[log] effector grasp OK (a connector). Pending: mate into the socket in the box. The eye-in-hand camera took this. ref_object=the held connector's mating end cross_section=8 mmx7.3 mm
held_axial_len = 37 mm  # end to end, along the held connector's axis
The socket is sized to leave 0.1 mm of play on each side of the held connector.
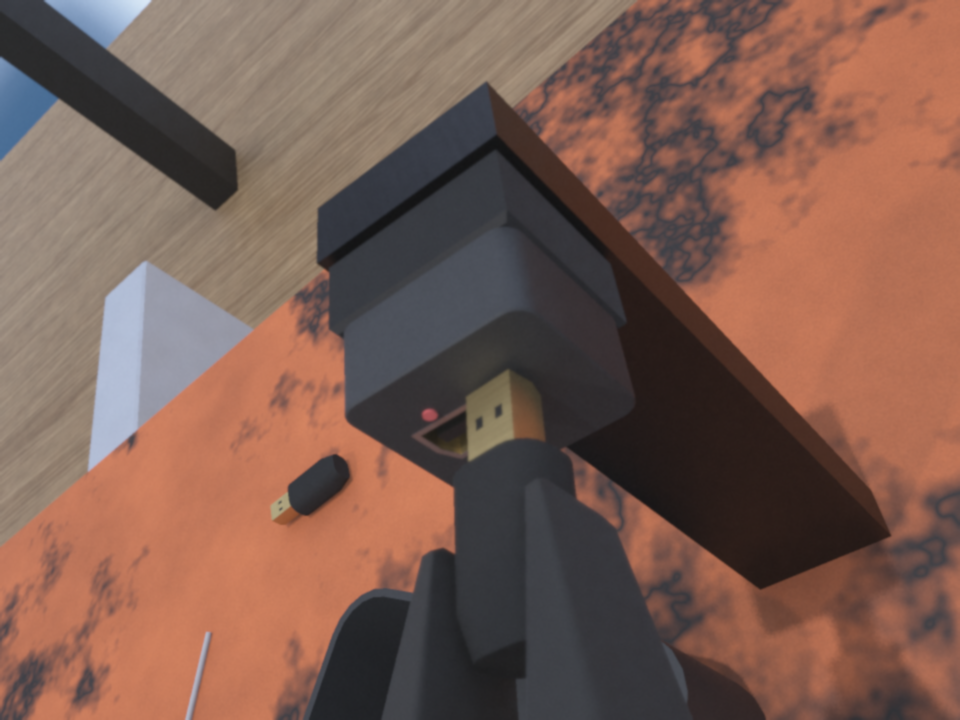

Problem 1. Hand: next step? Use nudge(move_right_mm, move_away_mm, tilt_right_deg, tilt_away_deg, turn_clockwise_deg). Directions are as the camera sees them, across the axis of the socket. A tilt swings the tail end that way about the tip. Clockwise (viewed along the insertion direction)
nudge(-7.0, 8.5, 4, -2, 8)
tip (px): (506, 392)
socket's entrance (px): (460, 434)
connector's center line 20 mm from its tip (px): (516, 525)
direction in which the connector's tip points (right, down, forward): [-0.04, -0.78, 0.63]
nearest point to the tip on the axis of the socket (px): (460, 437)
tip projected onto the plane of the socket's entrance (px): (506, 389)
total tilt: 4.4°
